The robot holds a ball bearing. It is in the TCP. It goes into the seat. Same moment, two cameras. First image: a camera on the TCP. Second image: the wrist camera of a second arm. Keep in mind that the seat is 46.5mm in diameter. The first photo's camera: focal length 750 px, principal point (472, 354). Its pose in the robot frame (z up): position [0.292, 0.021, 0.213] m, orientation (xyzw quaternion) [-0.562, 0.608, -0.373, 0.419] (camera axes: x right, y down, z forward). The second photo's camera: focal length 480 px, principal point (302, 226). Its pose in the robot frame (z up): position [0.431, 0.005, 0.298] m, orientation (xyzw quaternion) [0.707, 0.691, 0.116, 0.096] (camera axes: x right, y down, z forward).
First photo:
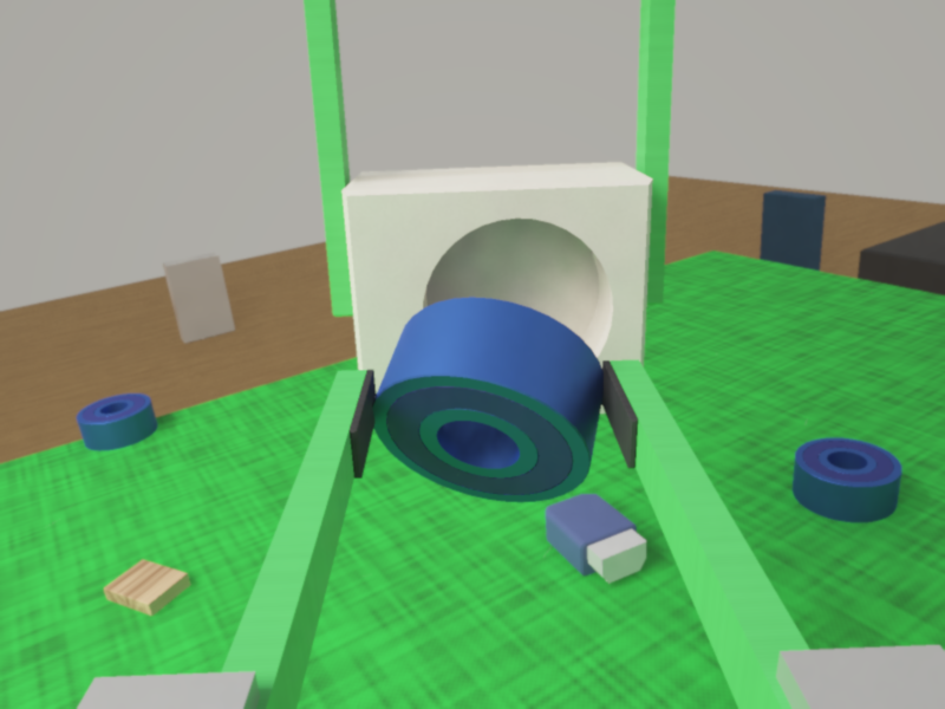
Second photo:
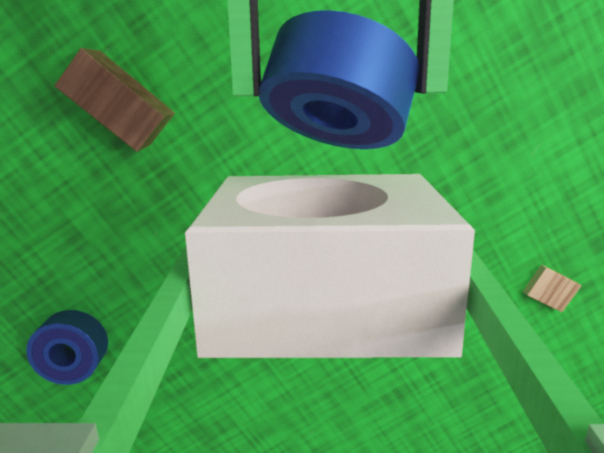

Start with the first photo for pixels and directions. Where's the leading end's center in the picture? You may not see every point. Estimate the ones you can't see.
(499, 370)

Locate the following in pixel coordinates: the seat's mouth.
(517, 313)

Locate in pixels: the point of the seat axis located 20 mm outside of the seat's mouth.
(524, 340)

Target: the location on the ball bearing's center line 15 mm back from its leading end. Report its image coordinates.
(483, 427)

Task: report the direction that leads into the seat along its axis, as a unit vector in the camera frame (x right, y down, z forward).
[-0.02, -0.35, 0.94]

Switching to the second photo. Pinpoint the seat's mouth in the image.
(312, 195)

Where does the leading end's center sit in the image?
(330, 115)

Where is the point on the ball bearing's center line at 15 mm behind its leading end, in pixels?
(342, 72)

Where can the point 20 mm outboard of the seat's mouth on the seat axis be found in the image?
(311, 129)

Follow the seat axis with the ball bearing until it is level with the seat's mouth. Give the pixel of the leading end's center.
(329, 190)

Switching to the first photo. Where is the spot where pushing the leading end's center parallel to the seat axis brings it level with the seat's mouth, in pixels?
(494, 336)

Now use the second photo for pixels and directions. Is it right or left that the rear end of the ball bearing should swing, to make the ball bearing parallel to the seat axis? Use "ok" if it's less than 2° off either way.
left

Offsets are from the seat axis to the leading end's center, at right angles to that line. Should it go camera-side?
Yes.

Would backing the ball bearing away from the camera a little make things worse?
Yes

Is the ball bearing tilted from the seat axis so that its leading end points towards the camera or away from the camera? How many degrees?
towards, 32°

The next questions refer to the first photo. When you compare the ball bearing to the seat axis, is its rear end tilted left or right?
left

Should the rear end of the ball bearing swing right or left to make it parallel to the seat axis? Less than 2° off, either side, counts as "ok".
right
